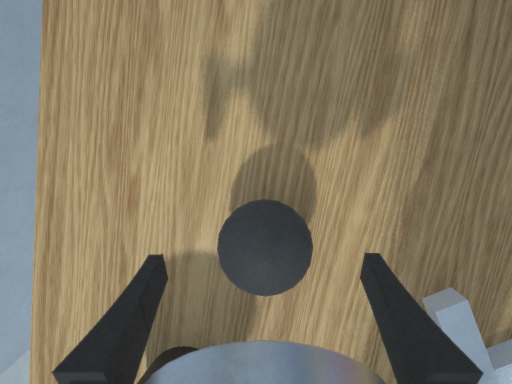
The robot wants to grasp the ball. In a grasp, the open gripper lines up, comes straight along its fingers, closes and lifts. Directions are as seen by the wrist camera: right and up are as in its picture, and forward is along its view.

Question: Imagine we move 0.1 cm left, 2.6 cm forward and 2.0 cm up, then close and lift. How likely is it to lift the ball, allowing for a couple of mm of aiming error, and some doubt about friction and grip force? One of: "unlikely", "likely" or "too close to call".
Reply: unlikely

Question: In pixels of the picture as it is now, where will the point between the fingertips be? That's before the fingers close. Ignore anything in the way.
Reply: (260, 217)

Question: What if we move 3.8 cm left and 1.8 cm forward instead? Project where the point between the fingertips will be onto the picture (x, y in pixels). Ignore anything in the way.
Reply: (188, 257)

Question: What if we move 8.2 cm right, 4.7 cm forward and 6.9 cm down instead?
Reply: (394, 359)

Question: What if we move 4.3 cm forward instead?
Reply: (261, 248)

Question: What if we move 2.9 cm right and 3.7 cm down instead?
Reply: (327, 346)
